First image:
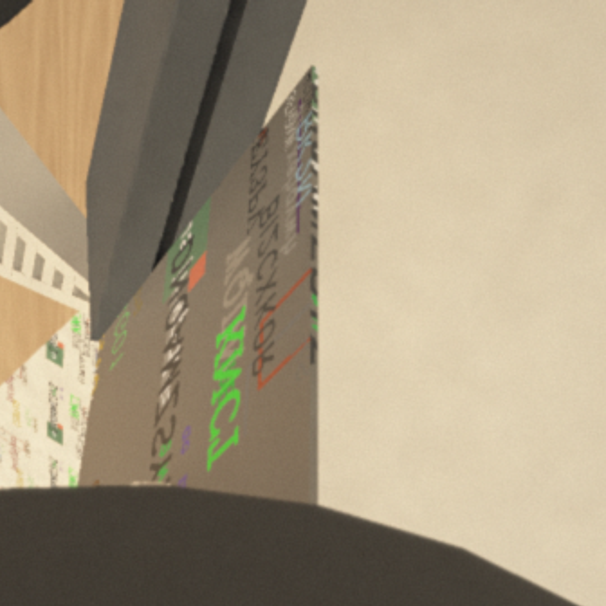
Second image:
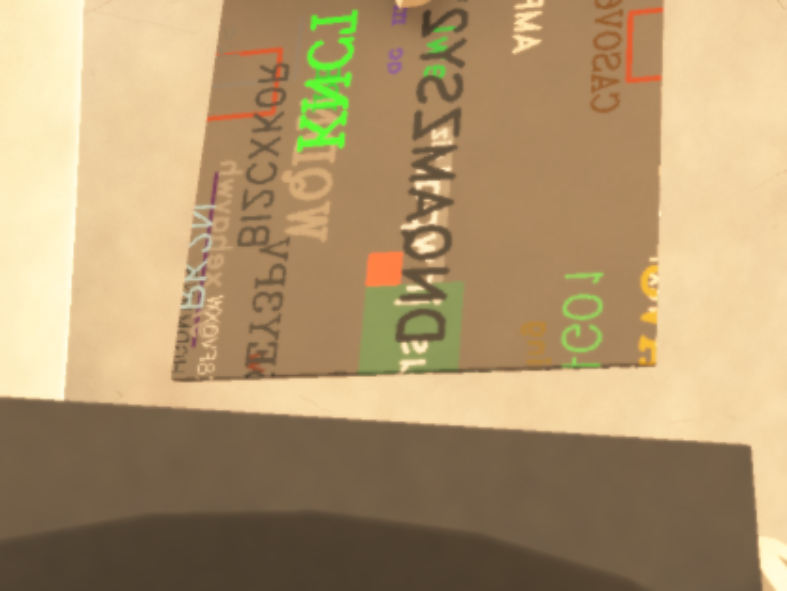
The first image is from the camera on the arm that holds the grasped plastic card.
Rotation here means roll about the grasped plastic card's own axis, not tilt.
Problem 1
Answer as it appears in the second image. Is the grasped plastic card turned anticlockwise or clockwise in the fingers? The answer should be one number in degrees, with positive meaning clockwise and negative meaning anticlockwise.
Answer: -30
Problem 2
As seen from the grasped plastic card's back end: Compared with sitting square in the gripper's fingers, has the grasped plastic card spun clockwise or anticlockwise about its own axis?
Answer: Clockwise
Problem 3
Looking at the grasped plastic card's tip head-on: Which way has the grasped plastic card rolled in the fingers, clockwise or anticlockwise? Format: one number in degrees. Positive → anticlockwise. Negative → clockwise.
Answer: 30
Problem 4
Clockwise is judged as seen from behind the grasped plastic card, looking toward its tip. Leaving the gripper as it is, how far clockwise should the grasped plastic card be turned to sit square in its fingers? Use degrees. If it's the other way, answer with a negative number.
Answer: -30
